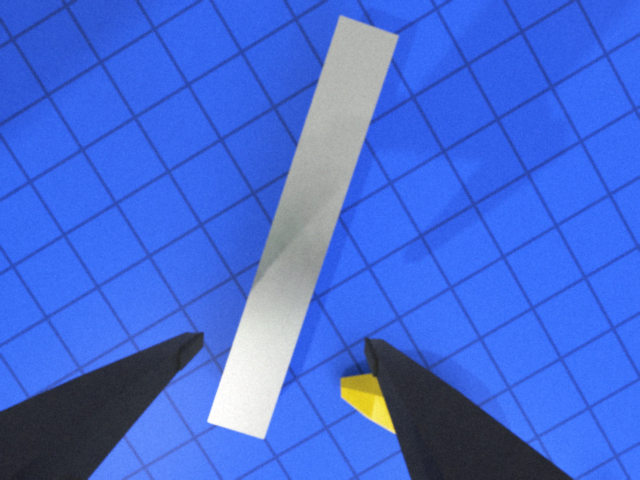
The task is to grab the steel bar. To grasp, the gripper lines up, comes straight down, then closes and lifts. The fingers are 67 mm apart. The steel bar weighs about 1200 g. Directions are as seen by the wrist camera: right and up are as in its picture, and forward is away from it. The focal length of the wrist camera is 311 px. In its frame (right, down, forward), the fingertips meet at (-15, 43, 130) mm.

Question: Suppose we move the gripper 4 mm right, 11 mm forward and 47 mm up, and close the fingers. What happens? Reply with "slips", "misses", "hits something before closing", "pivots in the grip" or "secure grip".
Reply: misses
